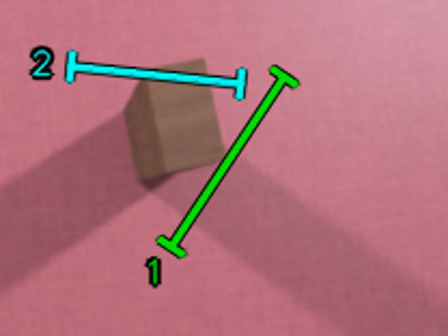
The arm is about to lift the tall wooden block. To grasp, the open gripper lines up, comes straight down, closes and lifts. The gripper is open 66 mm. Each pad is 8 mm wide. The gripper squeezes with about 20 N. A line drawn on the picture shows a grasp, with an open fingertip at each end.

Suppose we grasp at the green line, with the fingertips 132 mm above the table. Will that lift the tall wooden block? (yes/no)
no
